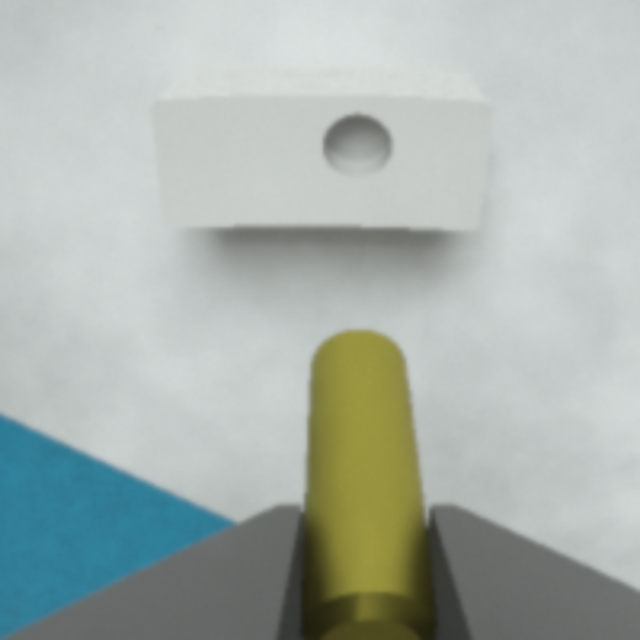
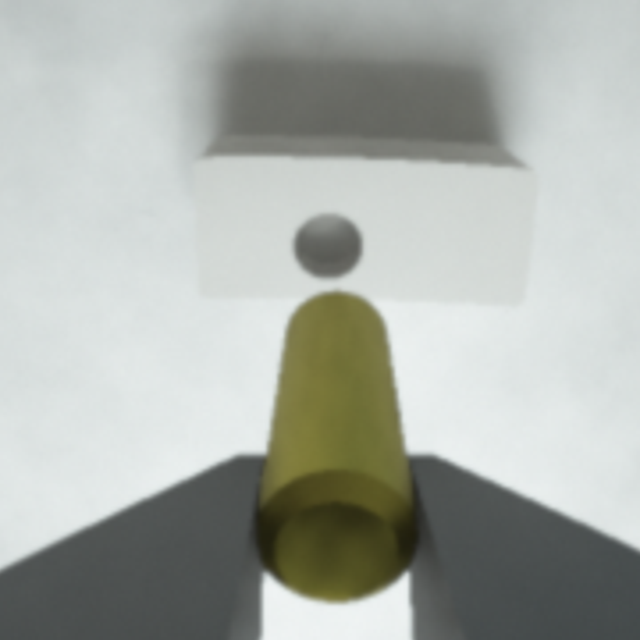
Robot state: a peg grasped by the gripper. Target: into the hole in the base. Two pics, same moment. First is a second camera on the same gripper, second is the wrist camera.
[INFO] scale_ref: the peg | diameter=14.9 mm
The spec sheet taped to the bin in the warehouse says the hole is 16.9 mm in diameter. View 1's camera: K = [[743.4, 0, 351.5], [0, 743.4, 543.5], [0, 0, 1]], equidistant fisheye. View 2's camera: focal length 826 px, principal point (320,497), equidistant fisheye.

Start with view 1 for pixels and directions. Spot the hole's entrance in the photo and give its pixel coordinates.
(357,146)
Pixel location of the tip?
(358,362)
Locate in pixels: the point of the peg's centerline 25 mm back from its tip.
(362,470)
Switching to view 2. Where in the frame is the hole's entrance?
(328,246)
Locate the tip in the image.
(336,335)
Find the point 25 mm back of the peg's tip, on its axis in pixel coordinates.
(336,411)
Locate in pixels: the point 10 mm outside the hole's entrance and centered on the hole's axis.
(328,258)
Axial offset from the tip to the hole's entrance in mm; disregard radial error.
Unclear at this size: roughly 70 to 91 mm. A closer look would settle it.
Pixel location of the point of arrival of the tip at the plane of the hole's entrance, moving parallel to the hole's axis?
(330,207)
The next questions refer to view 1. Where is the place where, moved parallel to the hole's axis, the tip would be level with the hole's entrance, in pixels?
(355,183)
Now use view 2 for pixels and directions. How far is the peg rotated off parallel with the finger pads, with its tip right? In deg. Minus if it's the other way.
+1
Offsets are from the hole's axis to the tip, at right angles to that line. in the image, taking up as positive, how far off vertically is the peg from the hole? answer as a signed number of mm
+10 mm
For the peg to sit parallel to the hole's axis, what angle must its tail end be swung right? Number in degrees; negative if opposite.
+1
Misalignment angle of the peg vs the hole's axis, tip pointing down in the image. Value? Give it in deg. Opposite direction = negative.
+1
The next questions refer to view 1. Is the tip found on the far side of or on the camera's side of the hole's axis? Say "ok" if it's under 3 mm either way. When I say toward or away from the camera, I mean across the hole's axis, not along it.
far side
